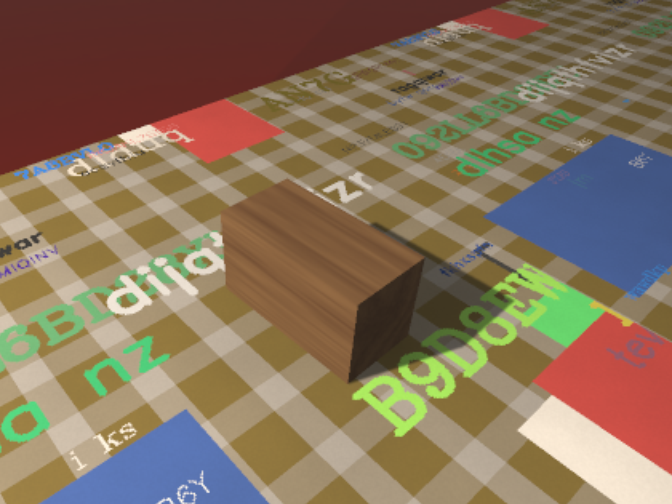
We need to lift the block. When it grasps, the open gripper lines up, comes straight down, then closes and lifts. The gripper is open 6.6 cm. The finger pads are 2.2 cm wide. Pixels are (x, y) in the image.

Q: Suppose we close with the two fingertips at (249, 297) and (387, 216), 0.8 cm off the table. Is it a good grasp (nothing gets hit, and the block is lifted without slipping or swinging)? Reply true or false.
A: true
